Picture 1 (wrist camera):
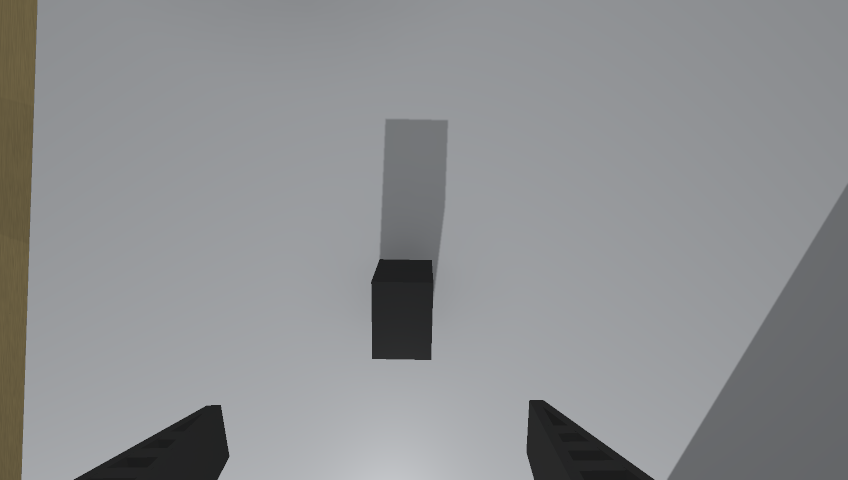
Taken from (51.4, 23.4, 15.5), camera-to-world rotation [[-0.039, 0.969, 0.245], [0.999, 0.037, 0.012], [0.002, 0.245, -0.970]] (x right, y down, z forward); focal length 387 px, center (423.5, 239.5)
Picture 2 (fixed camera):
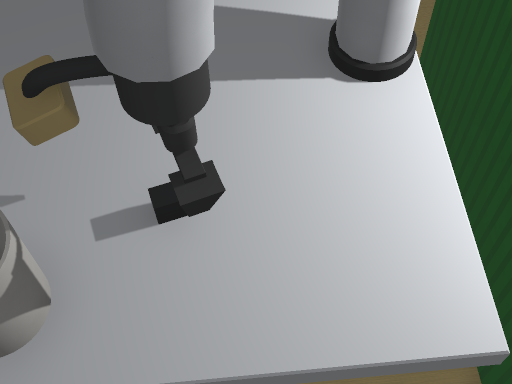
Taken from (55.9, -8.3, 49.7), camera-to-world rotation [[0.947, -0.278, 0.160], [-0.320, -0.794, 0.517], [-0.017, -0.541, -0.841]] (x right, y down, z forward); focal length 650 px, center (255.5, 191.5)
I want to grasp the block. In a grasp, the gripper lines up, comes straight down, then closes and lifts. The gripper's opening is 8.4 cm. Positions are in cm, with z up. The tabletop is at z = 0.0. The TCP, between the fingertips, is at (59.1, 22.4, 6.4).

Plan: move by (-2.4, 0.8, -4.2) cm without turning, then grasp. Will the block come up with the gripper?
Yes
